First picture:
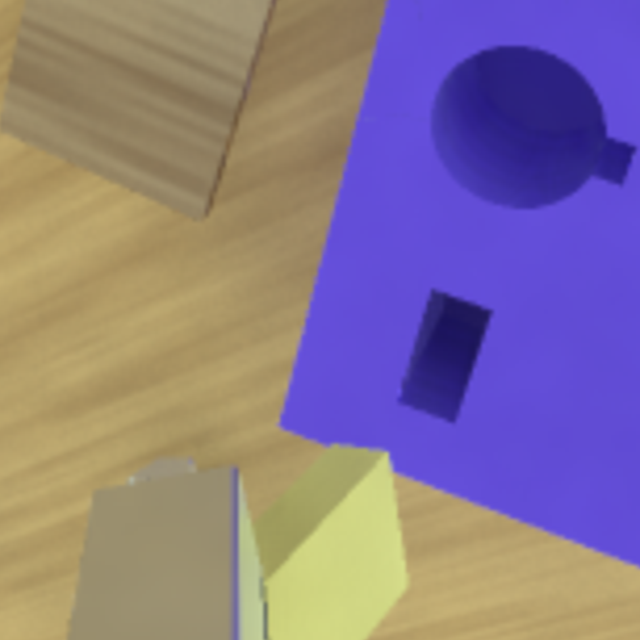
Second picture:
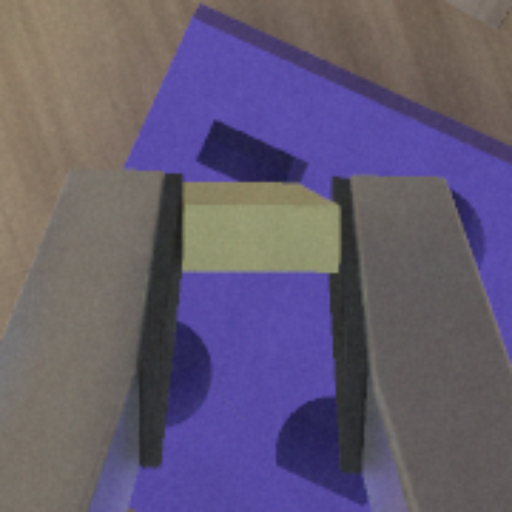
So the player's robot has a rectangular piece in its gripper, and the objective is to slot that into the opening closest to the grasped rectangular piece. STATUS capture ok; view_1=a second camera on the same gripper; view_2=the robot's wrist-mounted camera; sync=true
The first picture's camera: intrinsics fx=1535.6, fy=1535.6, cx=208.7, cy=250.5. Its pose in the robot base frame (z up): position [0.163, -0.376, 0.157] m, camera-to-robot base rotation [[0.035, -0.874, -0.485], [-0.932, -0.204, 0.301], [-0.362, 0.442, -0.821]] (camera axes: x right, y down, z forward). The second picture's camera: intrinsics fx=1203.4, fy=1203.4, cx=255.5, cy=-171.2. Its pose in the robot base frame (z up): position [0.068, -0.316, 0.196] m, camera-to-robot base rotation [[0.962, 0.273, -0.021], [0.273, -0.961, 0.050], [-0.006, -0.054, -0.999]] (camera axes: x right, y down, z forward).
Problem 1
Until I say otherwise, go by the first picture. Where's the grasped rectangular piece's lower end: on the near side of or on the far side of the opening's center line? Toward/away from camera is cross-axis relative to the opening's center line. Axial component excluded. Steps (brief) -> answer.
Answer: The first picture: leading end at (370, 515), opening at (443, 357)
The second picture: leading end at (240, 206), opening at (252, 162)
Let g be the gap along the axis, d the offset away from the first picture's camera, and s the offset to the right in the first picture
s ≈ 0.2 mm
In the first picture it looks 15.6 mm out along the axis: 0.55 g + 0.83 d = 15.6
In the second picture it looks -1.3 mm across the axis (right is positive): -0.88 d - 0.48 s = -1.3
Solving: g = 26.3 mm, d = 1.4 mm
So: far side
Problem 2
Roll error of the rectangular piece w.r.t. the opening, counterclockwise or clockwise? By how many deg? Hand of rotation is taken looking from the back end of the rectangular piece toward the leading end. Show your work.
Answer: Across its leading end, its midline runs from (343, 510) to (398, 519)
Matched to the opening, that would run from (344, 500) to (397, 529)
So it's rolled about 23° counterclockwise
So: counterclockwise, 23°
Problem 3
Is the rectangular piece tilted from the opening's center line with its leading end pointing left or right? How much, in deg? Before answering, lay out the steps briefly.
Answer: Leading end at (370, 515)
10 mm back along its center line: (317, 575)
If it were straight, that would be at (338, 583)
The difference has a component of 22.7 px left
At about 11.96 px/mm, that's 22.7 / 11.96 = 1.9 mm
Its back end leans asin(1.9 / 10) = 11° that way, so its leading end points right
So: right, 11°
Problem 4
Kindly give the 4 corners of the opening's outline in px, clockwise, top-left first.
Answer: (431, 288), (492, 310), (454, 423), (396, 401)
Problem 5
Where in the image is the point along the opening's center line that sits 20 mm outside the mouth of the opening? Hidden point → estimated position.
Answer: (392, 465)
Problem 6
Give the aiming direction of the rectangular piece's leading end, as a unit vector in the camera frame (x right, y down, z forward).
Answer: [0.53, -0.38, 0.76]
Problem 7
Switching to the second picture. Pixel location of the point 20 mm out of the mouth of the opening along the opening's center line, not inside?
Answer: (250, 197)
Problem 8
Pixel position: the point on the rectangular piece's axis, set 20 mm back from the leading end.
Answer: (249, 219)
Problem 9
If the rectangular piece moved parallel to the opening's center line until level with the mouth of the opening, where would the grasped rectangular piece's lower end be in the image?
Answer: (243, 158)
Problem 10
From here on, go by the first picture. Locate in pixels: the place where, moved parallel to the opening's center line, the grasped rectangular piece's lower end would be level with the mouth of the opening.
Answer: (440, 368)
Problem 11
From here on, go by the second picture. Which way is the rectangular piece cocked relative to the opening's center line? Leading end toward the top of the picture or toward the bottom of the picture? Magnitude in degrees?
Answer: down, 10°
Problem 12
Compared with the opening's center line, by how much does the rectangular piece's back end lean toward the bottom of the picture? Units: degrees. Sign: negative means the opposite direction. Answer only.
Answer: -10
